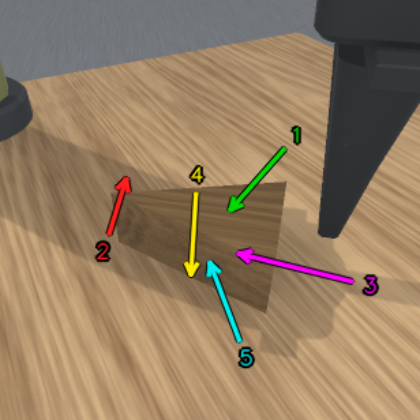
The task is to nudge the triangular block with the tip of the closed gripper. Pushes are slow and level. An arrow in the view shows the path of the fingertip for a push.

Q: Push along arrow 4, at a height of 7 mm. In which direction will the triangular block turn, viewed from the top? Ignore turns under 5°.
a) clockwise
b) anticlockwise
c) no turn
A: b
